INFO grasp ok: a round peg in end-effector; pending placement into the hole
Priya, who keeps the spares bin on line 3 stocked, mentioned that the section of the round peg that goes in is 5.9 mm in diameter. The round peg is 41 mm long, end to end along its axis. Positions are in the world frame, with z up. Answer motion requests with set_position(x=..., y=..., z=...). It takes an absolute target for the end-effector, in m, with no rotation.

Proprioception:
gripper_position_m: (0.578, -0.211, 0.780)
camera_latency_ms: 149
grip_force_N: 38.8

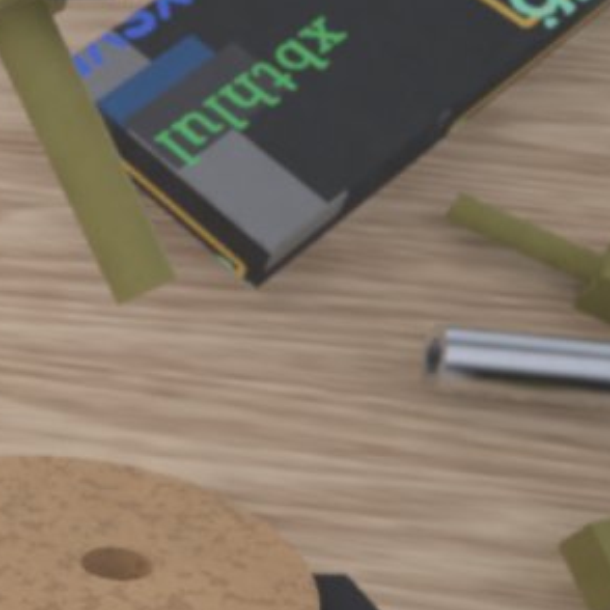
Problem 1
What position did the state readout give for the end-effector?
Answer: (0.578, -0.211, 0.780)

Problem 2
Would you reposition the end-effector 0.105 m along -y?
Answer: set_position(x=0.578, y=-0.316, z=0.780)

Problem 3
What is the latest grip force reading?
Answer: 38.8 N
